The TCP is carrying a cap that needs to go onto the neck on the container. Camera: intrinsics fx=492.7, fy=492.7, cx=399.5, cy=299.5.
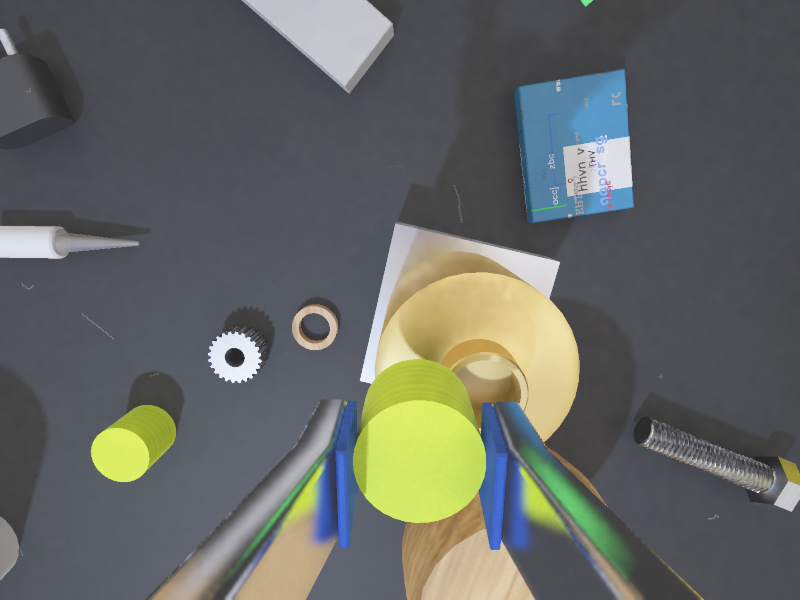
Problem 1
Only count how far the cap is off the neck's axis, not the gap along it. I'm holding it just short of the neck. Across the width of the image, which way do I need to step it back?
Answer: To the right.

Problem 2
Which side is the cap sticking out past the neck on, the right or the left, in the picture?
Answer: left
